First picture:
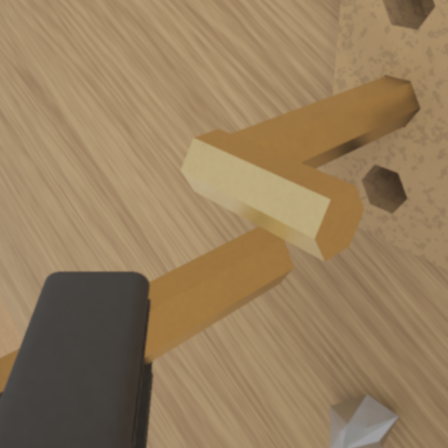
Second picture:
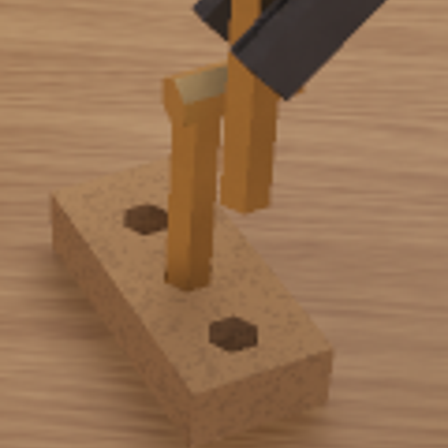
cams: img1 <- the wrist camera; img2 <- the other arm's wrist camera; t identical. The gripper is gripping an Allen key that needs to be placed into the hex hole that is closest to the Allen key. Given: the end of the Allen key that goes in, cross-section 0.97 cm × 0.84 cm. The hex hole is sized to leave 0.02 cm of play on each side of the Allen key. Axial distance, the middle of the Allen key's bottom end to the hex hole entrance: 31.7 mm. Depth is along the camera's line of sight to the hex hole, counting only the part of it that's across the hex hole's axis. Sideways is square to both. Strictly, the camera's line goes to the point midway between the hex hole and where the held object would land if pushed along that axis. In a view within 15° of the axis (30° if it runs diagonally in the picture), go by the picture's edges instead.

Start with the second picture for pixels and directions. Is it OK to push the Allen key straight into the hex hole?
Yes. It's lined up and straight, so guide it straight in.
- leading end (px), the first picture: [272, 252]
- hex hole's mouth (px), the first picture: [383, 189]
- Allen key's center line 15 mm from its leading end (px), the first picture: [202, 292]
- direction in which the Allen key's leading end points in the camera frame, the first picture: [0.75, -0.26, 0.61]
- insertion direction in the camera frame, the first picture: [0.75, -0.26, 0.61]
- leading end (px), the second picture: [244, 199]
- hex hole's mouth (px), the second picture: [233, 334]
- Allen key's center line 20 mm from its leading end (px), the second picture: [251, 103]
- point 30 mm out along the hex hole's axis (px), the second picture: [243, 207]
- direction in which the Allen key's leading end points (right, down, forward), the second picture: [0.04, 0.72, 0.69]
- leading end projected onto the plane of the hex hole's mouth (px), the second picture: [233, 334]
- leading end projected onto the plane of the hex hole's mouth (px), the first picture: [384, 189]
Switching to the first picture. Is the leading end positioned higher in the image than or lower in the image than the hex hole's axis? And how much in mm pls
0.1 mm lower
